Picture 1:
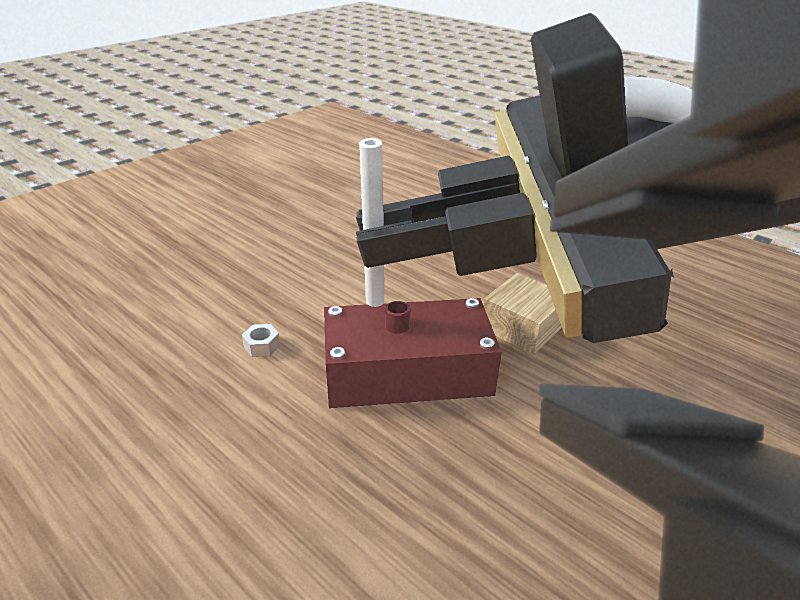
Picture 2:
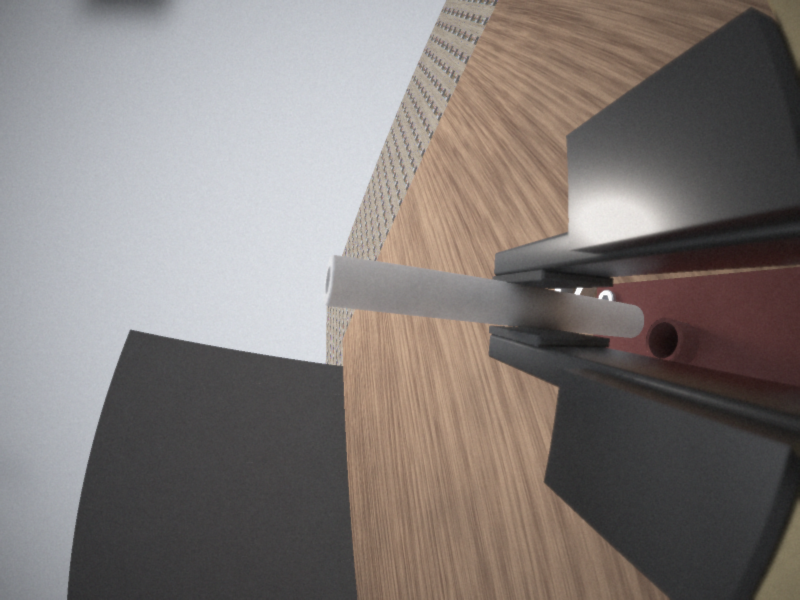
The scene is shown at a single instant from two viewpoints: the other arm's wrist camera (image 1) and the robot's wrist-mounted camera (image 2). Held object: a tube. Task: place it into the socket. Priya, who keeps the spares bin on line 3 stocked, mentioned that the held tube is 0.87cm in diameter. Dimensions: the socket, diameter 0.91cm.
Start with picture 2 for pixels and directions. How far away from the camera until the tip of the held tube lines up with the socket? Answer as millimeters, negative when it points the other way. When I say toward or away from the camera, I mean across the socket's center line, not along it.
-10.6
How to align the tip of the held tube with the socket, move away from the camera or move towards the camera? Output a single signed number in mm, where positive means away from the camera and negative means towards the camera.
-10.6
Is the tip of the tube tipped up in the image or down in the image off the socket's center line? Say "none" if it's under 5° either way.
none
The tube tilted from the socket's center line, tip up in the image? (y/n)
Yes
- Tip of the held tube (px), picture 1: [375, 300]
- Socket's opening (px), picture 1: [397, 307]
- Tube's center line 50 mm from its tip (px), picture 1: [372, 206]
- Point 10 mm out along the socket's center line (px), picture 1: [398, 289]
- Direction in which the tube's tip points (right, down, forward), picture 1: [0.00, 0.78, 0.63]
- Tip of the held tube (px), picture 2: [631, 321]
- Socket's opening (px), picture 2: [662, 340]
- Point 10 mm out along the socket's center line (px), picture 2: [642, 335]
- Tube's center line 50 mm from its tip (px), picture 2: [474, 299]
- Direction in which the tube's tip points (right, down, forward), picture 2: [0.94, 0.12, 0.32]
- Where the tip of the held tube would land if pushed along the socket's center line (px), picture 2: [634, 322]
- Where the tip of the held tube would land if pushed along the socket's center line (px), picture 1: [375, 303]
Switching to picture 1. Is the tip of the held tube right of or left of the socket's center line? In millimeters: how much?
Left, 10.4 mm
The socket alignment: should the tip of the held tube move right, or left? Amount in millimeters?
Right, 10.4 mm
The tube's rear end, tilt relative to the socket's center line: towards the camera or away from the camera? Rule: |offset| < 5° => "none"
none
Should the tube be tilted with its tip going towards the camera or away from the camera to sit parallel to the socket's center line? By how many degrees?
Towards, 4°
